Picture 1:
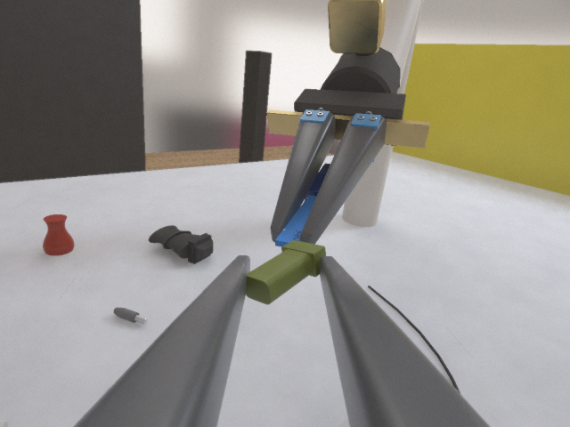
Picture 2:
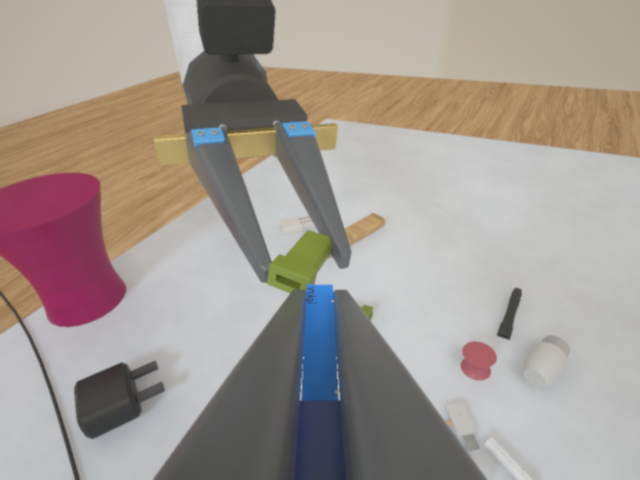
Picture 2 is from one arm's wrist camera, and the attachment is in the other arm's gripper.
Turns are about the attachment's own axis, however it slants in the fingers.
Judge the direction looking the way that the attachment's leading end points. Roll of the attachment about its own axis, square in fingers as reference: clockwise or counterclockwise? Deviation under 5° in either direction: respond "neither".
Counterclockwise

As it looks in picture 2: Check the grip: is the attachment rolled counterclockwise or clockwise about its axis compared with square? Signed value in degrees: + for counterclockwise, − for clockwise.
-10.5

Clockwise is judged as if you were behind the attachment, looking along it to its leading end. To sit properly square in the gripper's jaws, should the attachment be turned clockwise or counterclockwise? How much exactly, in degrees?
10.5° clockwise

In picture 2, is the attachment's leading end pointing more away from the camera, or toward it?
Toward

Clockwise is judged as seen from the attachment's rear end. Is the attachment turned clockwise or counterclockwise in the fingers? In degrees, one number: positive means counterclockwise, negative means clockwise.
10.5
